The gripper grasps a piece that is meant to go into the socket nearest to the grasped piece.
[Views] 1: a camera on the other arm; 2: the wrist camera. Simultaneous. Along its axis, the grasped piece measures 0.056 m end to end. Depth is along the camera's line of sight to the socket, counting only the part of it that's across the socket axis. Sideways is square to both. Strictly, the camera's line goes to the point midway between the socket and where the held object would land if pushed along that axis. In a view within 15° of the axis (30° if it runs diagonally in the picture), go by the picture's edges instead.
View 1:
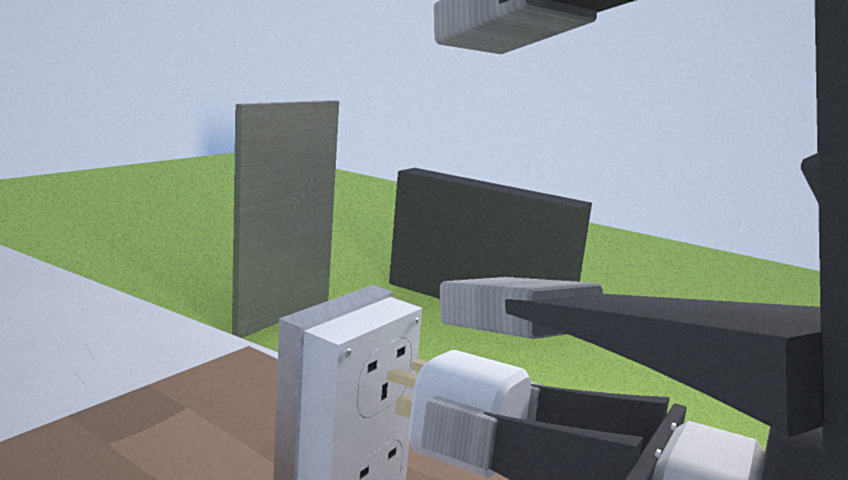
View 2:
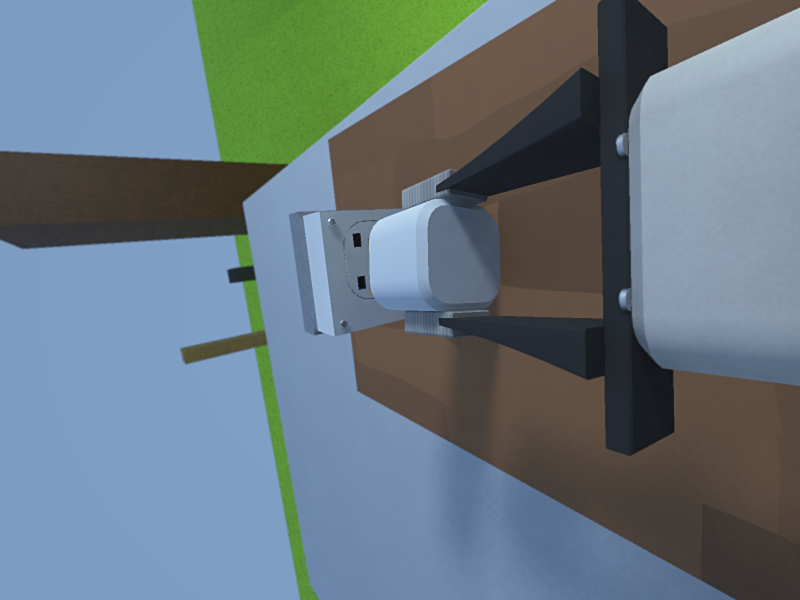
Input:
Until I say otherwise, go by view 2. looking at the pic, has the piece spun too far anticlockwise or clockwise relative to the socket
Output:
clockwise
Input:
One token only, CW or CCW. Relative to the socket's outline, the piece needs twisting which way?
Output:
CCW
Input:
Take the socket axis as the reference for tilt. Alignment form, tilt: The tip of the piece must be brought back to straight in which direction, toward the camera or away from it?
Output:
The tip must be brought back 3° toward the camera.
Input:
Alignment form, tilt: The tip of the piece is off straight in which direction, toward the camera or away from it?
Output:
The tip is off straight by 3° away from the camera.
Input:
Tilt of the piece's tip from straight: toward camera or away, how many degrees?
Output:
Away, 3°
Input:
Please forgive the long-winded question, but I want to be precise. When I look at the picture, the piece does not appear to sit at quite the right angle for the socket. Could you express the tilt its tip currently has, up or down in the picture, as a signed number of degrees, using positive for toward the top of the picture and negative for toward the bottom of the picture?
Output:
-5°
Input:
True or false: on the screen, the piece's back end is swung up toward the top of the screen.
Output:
True
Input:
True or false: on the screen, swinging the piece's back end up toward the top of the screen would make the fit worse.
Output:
True
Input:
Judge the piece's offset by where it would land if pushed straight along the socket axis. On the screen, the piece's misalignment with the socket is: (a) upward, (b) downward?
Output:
(b) downward
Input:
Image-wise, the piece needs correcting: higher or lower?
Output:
Higher
